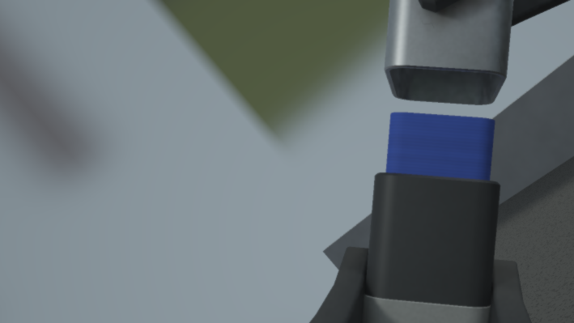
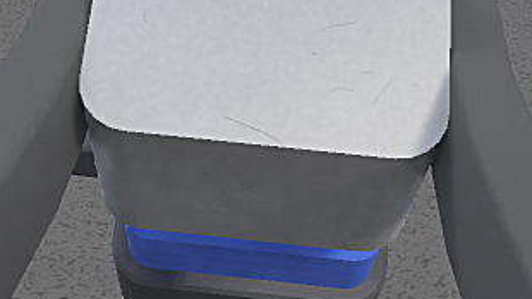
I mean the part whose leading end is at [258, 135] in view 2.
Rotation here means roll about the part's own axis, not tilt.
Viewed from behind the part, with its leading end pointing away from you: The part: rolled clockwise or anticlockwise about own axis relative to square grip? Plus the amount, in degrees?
0.0 deg
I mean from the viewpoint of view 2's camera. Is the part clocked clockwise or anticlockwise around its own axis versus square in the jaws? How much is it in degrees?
0.0 deg
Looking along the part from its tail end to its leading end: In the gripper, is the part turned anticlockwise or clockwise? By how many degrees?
0.0 deg
